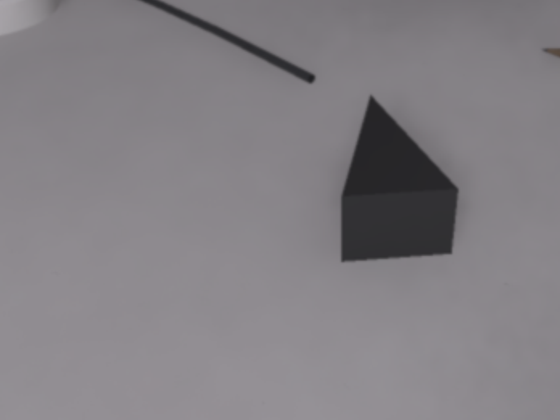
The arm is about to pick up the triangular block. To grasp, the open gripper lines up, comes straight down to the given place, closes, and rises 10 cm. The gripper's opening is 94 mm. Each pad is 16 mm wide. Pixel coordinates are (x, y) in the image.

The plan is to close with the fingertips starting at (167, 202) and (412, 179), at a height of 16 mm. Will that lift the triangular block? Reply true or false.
false
